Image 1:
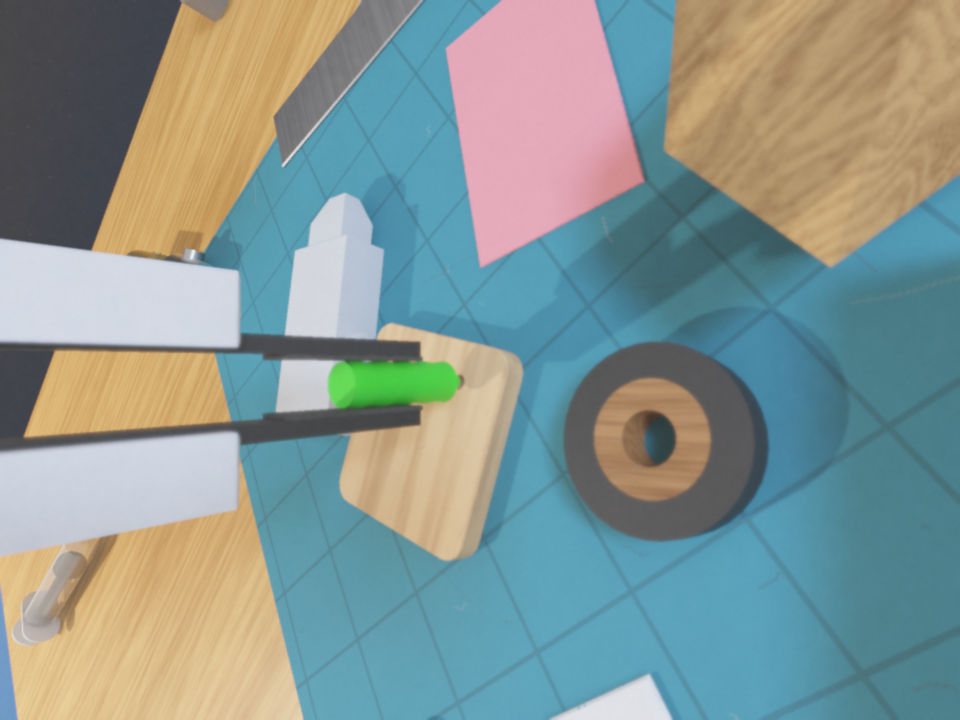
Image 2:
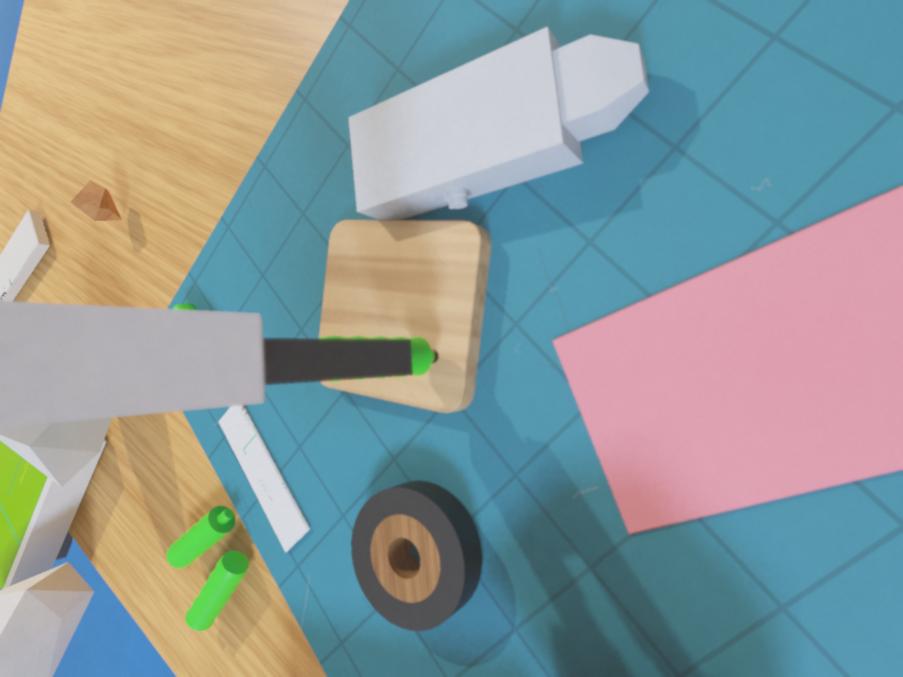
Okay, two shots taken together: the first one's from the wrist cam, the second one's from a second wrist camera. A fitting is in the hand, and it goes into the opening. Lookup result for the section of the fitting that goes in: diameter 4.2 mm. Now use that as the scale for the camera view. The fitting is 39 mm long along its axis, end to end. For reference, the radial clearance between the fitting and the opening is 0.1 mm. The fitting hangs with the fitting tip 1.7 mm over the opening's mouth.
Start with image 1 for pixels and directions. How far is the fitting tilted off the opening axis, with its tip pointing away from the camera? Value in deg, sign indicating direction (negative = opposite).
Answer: +1
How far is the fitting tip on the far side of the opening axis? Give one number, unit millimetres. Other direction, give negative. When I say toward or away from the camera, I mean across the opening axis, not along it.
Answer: 0.0
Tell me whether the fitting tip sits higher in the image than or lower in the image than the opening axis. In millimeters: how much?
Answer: 0.0 mm
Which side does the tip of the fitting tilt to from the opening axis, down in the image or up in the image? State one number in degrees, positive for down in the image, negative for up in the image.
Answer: -9
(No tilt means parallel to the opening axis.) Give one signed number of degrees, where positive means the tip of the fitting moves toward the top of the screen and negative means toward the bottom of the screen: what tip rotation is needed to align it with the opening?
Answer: -9
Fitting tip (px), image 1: (454, 381)
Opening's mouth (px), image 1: (458, 382)
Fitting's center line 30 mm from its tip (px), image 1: (371, 384)
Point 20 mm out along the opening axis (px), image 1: (407, 371)
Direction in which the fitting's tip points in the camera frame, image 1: [0.64, 0.01, 0.77]
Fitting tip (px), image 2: (429, 356)
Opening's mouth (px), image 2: (432, 356)
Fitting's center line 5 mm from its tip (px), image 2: (418, 356)
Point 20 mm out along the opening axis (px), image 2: (392, 356)
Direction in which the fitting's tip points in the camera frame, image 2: [0.64, 0.01, 0.77]
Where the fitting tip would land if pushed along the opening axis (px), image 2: (432, 356)
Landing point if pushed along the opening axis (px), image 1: (458, 382)
